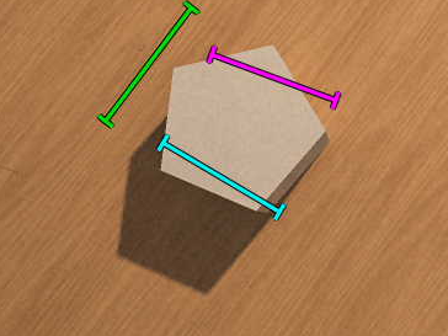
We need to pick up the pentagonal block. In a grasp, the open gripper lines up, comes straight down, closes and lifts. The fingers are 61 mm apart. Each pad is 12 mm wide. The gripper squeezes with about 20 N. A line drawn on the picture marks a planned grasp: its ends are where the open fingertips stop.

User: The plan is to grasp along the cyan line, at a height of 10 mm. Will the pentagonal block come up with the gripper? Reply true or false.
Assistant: true
